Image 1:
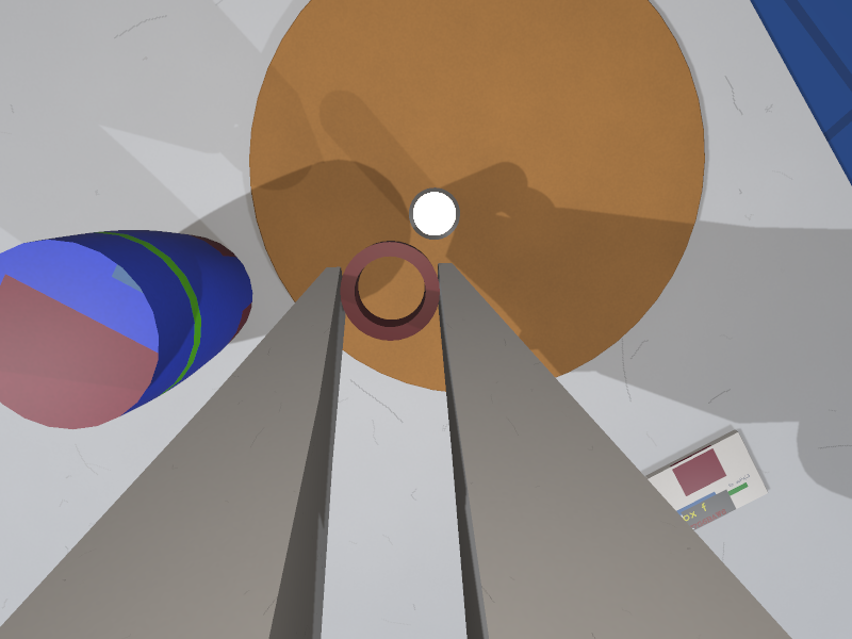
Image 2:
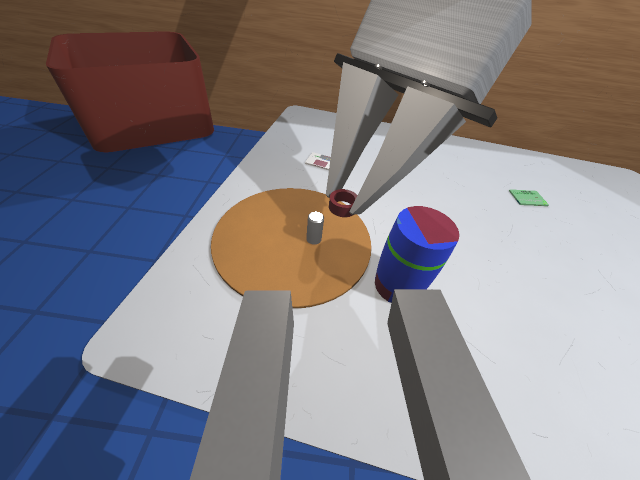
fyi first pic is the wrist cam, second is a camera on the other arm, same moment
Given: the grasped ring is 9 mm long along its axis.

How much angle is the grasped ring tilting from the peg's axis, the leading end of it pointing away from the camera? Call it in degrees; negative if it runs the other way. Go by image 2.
-1
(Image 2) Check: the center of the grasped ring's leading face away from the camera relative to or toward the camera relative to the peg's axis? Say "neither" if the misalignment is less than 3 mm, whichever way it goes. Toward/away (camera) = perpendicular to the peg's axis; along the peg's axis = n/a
away
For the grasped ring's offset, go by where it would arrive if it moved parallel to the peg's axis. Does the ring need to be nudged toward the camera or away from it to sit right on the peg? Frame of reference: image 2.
Toward it
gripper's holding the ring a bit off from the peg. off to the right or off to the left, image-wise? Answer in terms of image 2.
to the right
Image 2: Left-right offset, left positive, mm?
-19.1 mm
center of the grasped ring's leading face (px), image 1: (391, 287)
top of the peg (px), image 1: (434, 213)
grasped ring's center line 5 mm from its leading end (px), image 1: (390, 289)
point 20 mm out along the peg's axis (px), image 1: (437, 212)
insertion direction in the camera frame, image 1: [-0.01, -0.18, 0.98]
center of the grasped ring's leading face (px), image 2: (342, 208)
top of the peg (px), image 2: (316, 216)
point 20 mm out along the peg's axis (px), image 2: (318, 195)
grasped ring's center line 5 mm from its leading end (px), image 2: (343, 202)
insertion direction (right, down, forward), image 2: [-0.08, 0.67, 0.74]
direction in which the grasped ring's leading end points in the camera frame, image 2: [-0.07, 0.68, 0.73]
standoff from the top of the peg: 7.1 mm
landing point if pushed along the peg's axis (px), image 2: (341, 215)
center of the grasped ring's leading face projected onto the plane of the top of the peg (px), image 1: (392, 283)
